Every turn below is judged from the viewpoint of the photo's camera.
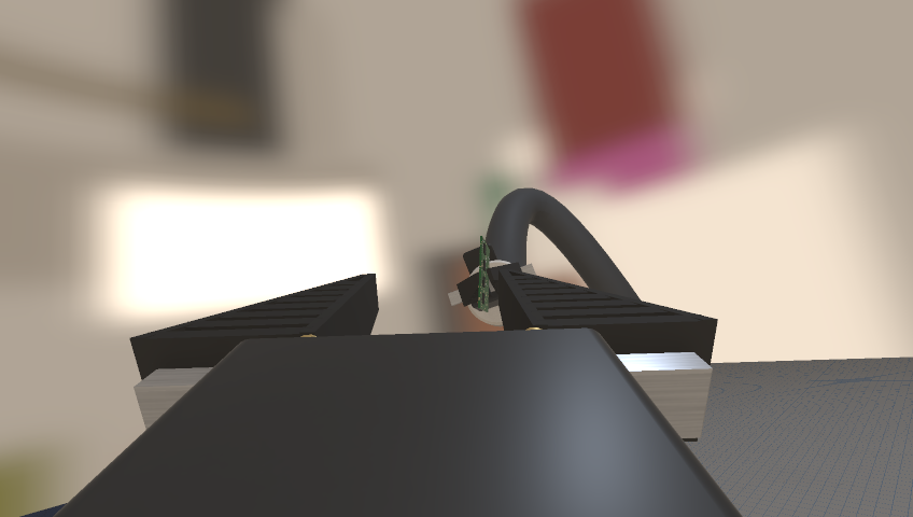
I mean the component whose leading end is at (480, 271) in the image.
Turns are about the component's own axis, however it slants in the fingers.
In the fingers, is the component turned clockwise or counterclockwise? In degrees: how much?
clockwise, 21°

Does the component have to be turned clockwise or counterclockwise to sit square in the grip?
counterclockwise
